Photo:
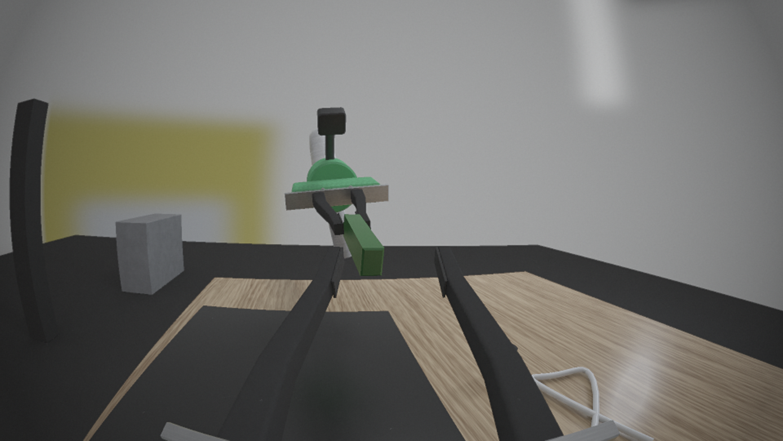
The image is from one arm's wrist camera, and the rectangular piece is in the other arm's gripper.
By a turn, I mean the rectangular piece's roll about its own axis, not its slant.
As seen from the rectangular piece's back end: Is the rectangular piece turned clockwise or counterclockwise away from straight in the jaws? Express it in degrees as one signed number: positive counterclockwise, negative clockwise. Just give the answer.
7

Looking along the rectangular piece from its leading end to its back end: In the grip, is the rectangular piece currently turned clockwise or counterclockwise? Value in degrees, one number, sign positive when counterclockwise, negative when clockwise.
-7

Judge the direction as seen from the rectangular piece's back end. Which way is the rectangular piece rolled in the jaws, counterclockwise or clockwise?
counterclockwise

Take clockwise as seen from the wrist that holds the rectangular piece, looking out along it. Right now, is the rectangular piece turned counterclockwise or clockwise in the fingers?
counterclockwise
